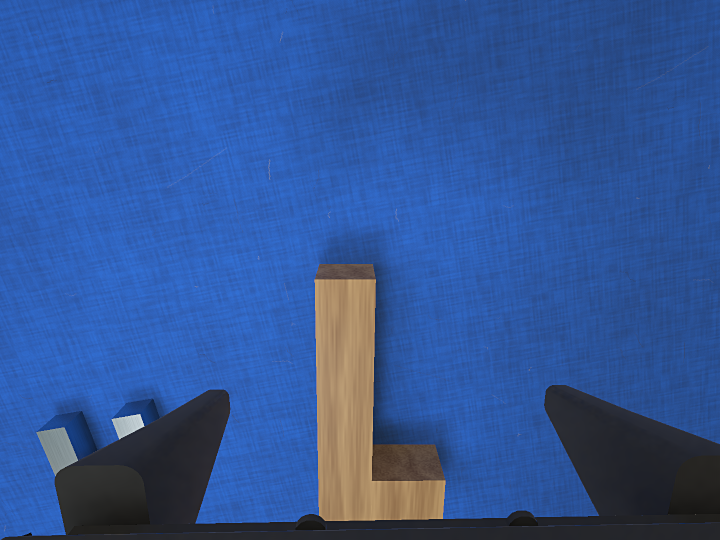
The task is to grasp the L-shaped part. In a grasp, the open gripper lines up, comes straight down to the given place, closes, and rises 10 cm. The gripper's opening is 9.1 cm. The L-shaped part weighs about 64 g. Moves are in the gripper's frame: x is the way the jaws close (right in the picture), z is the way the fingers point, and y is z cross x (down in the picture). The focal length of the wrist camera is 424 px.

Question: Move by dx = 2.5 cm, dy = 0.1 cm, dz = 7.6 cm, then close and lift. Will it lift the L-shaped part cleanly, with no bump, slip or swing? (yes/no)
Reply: no
